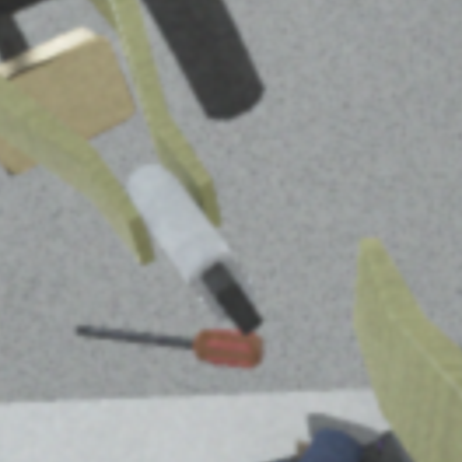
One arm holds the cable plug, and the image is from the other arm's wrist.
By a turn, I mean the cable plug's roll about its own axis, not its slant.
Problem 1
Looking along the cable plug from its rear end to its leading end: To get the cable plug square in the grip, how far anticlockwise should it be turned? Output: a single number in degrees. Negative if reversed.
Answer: 13

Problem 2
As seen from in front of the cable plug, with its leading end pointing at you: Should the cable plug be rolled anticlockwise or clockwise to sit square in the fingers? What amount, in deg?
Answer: 13° clockwise
